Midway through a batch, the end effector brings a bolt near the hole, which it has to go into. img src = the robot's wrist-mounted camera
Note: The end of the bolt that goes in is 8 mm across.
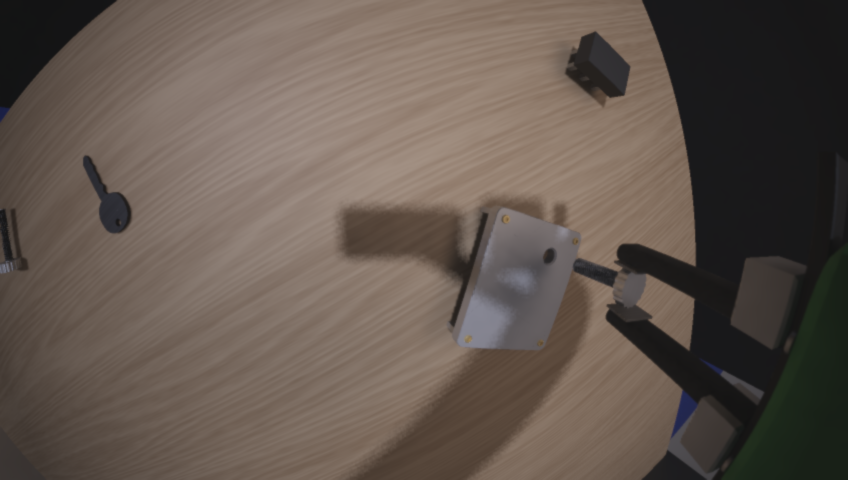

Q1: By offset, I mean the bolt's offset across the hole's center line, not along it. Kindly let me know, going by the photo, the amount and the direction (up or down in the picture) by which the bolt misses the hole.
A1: Up, 1.1 mm
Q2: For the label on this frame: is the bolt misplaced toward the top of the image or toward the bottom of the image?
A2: Top
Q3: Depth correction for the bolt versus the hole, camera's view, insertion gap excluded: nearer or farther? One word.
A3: nearer
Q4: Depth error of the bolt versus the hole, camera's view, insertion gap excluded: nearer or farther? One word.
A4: farther
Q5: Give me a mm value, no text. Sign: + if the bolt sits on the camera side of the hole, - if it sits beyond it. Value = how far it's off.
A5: -3.2
